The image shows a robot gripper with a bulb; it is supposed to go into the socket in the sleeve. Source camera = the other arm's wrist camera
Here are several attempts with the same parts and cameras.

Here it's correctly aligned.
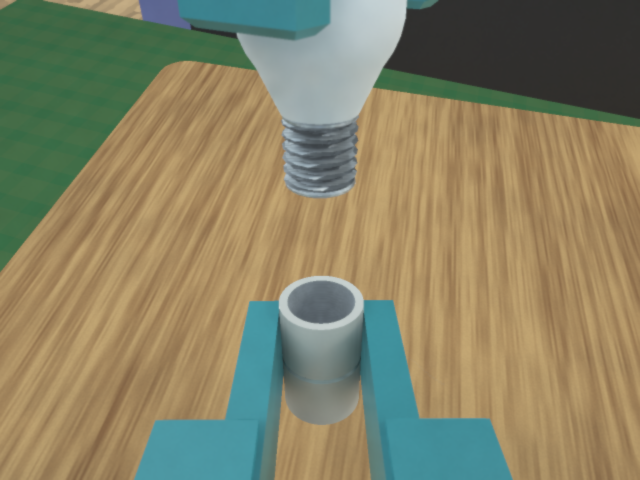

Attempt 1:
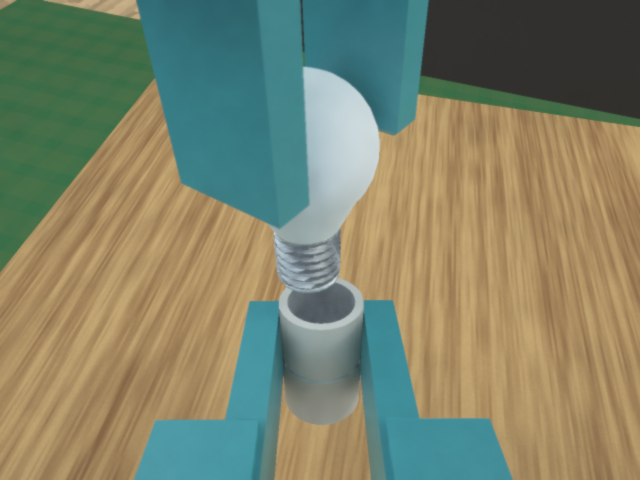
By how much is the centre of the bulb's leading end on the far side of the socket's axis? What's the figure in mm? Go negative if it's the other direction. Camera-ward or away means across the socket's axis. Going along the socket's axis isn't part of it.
1.9
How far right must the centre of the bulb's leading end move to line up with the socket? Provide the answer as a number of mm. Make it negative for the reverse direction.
2.6
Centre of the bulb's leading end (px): (309, 271)
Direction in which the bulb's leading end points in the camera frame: [0.03, 0.76, 0.65]

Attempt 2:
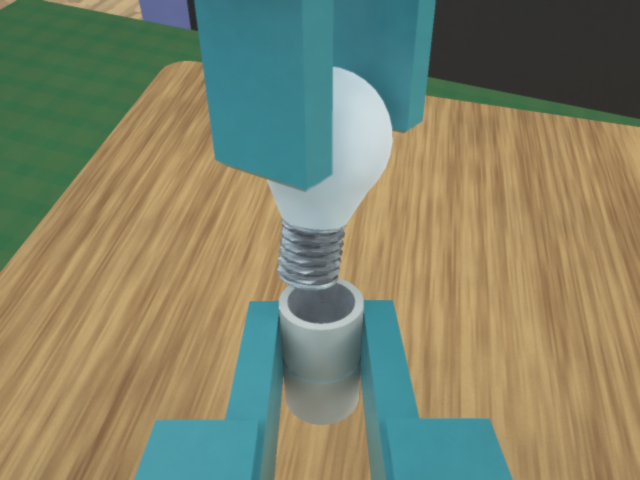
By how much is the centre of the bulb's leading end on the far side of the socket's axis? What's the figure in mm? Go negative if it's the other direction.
2.6
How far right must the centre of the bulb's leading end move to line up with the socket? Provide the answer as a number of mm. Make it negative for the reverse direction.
2.9
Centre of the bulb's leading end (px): (308, 276)
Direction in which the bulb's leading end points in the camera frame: [-0.10, 0.92, 0.38]

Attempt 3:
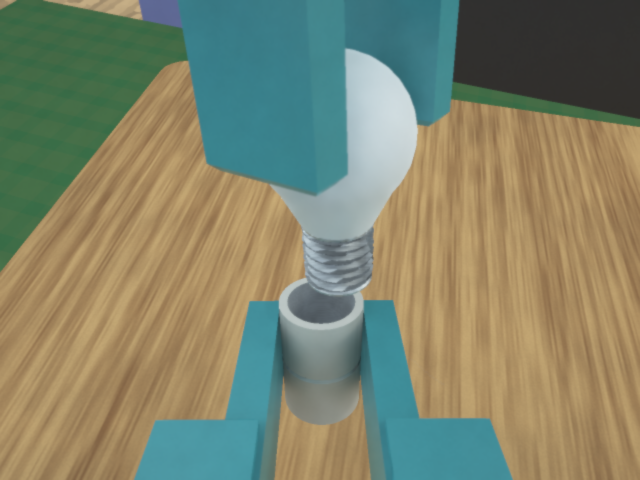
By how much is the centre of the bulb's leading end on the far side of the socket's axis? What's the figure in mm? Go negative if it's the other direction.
-4.3
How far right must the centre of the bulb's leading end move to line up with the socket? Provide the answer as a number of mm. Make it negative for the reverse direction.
-3.8
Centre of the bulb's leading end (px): (339, 275)
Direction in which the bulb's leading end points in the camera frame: [0.05, 0.81, 0.59]

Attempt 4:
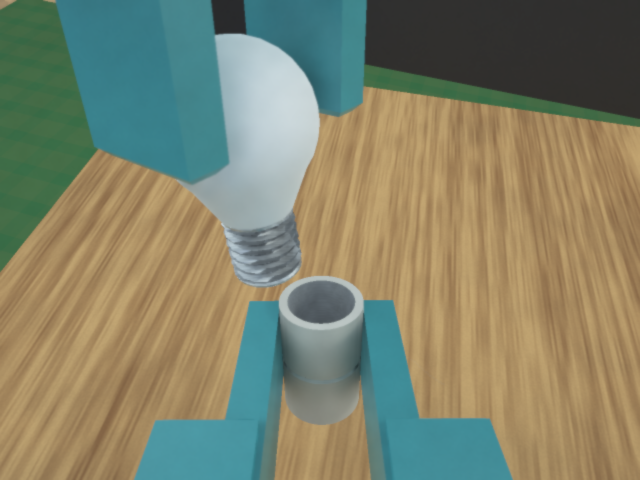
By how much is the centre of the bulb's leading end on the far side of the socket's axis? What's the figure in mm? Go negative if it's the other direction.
-3.8
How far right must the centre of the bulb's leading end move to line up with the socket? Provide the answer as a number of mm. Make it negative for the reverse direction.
10.7
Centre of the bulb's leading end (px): (269, 266)
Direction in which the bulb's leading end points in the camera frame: [0.12, 0.81, 0.58]

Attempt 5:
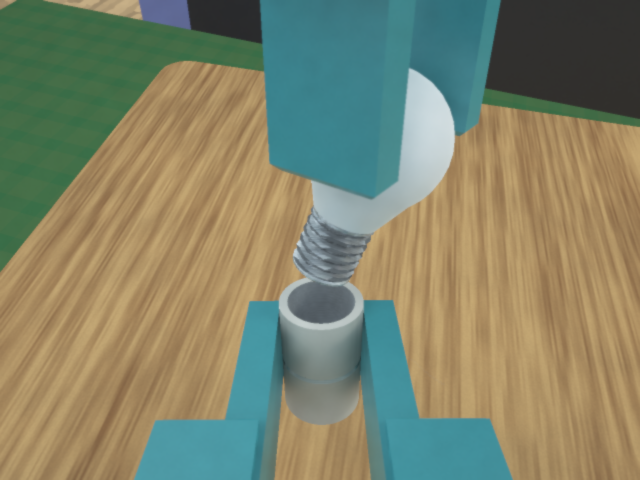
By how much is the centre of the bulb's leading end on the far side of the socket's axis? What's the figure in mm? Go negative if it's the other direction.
1.8
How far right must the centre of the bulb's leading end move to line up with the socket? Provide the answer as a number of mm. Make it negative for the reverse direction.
-0.1
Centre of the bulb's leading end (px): (321, 267)
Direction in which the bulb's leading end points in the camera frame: [-0.35, 0.80, 0.48]
